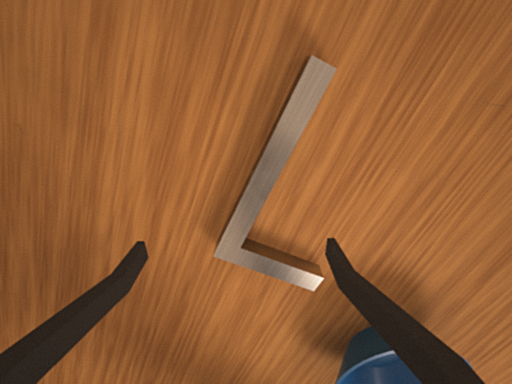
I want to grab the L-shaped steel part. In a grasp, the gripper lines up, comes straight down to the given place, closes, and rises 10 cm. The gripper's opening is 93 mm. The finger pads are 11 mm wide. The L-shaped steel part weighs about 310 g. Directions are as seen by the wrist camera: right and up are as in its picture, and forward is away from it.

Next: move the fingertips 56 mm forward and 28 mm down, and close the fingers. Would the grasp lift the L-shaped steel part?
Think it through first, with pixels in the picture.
Open fingertips: [178, 270] and [304, 267]
Their height above the table: 8 mm
Way in: a finger hits the L-shaped steel part at [305, 278].
Answer: No

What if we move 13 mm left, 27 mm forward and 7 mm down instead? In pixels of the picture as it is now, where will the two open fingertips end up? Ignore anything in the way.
[144, 250] and [292, 248]

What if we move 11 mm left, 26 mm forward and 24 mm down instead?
[147, 278] and [297, 276]
